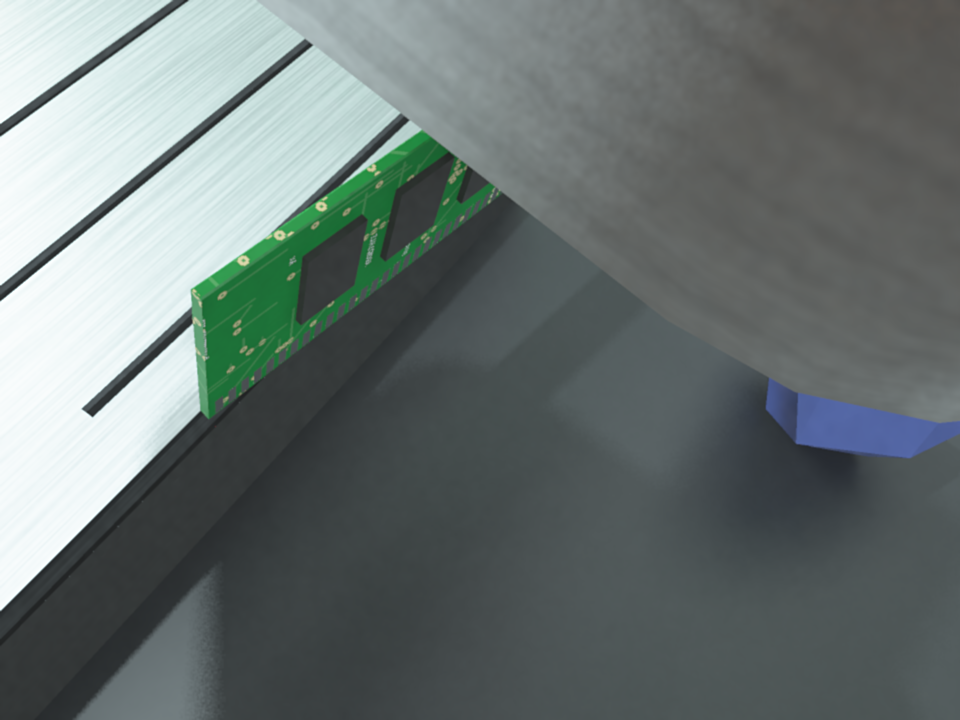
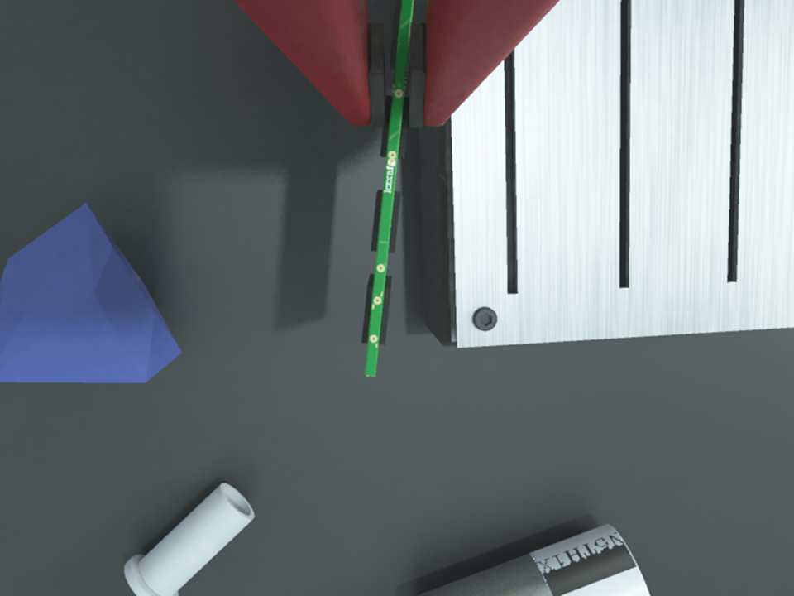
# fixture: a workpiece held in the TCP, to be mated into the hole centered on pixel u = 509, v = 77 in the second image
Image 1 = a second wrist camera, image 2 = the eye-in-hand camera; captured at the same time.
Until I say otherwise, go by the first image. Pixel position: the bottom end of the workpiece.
x=436, y=237

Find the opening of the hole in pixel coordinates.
x=290, y=223

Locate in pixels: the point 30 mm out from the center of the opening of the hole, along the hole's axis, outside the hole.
x=278, y=76

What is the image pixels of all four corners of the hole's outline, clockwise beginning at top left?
x=88, y=401, x=439, y=76, x=450, y=82, x=100, y=410

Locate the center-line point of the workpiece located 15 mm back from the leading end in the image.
x=456, y=174

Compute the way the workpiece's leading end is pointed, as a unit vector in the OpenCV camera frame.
[-0.21, 0.43, 0.88]

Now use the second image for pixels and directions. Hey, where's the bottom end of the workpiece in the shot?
x=398, y=105

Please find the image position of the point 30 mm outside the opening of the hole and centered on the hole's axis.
x=560, y=55

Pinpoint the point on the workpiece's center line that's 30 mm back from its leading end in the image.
x=398, y=89

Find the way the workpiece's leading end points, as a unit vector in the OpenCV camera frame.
[0.00, -0.16, 0.99]

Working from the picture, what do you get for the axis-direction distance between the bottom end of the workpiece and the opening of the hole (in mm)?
10.2 mm

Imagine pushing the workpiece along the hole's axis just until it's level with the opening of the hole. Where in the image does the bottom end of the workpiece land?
x=391, y=109

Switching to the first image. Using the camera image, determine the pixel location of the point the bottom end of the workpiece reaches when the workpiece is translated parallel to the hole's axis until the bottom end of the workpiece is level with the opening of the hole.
x=431, y=278

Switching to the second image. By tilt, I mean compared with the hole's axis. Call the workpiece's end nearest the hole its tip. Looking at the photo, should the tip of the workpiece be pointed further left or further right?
It should be pointed further left.

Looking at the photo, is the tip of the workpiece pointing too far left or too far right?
It's pointing too far right.

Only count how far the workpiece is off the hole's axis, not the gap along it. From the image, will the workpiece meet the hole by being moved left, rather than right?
No

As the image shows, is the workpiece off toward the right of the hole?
No

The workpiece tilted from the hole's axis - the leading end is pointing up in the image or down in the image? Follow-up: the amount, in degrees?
0 degrees

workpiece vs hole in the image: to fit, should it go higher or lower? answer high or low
high

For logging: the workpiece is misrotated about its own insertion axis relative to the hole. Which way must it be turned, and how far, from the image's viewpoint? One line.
counterclockwise 8 degrees

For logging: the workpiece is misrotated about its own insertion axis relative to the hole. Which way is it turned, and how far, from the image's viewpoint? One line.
clockwise 8 degrees

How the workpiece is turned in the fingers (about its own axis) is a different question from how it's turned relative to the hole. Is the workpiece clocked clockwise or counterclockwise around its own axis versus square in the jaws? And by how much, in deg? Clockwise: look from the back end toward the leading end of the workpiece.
clockwise, 6 degrees
